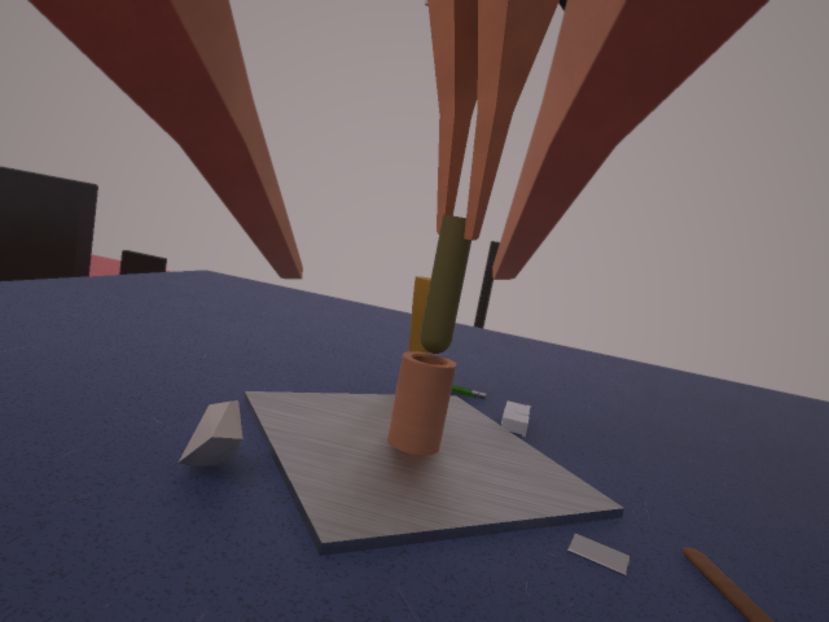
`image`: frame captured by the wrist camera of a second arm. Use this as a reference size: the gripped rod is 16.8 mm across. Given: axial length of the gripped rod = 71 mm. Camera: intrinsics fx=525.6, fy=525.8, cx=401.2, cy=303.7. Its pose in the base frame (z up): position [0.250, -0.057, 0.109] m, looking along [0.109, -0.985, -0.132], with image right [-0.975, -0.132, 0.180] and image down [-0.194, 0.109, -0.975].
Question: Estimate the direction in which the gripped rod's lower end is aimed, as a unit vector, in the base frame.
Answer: [0.00, 0.00, -1.00]
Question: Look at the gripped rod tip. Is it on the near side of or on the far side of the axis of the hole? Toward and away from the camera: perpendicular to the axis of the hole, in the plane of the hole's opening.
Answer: far side
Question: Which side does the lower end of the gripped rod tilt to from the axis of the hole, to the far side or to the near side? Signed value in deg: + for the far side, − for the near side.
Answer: 0
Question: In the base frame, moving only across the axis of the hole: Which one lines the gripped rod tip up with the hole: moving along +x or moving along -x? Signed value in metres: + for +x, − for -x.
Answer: 0.0007
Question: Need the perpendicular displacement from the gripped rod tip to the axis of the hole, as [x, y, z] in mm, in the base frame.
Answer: [0.7, 11.5, 0.0]
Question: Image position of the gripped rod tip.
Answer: (433, 352)
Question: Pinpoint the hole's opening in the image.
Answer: (429, 359)
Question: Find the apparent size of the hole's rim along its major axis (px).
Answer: 34 px
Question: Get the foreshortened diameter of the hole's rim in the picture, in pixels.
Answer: 8 px
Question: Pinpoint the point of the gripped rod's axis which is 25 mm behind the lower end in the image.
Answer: (442, 306)
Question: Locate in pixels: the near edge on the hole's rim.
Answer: (428, 363)
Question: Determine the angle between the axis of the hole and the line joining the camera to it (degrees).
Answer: 77°
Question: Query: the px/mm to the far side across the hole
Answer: 0.4
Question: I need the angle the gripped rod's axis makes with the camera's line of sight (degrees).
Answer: 78°
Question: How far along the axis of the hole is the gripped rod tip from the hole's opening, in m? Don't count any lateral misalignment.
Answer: 0.0011 m
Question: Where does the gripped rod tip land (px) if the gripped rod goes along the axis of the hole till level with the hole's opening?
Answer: (432, 354)
